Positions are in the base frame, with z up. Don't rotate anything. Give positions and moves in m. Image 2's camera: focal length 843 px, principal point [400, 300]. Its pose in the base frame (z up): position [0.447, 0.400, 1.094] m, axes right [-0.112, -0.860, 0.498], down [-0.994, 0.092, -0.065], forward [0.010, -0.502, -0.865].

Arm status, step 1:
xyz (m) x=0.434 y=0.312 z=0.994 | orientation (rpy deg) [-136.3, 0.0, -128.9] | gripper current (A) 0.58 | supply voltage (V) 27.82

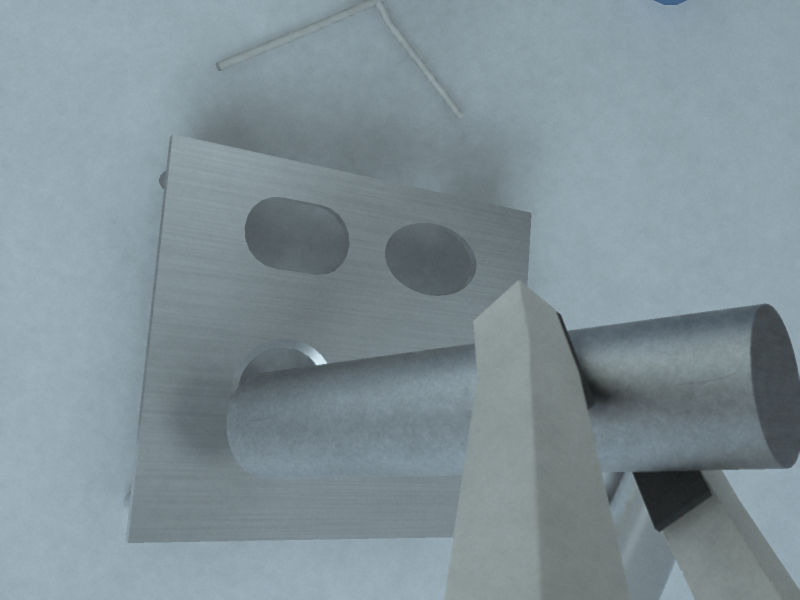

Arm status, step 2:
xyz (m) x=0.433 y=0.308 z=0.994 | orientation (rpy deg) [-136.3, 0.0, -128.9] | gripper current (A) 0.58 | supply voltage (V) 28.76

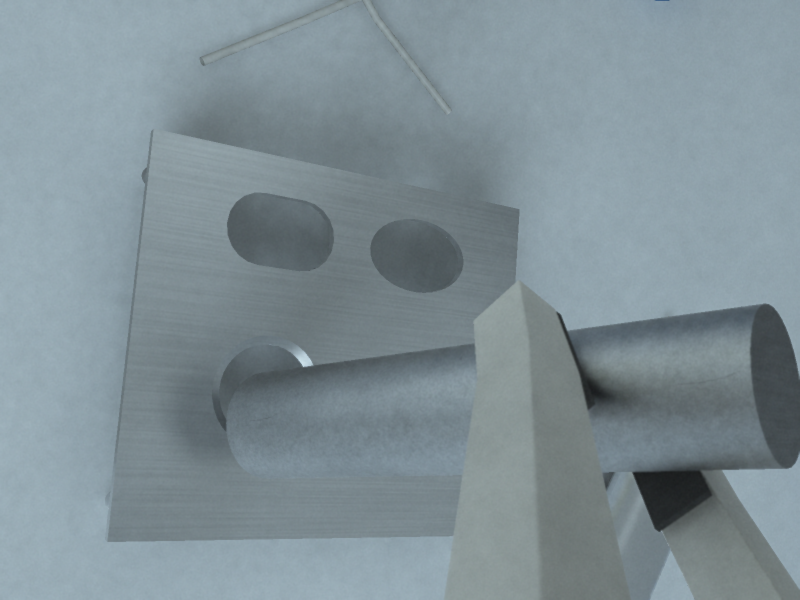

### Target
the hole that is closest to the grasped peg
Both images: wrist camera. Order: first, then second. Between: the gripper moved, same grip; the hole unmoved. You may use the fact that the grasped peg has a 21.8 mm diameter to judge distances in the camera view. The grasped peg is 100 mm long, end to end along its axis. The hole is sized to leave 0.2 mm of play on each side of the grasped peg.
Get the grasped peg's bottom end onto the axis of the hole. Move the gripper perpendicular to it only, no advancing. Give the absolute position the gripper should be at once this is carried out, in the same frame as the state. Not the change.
x=0.438 y=0.300 z=0.994

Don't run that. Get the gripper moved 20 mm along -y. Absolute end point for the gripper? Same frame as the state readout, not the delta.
x=0.433 y=0.288 z=0.994
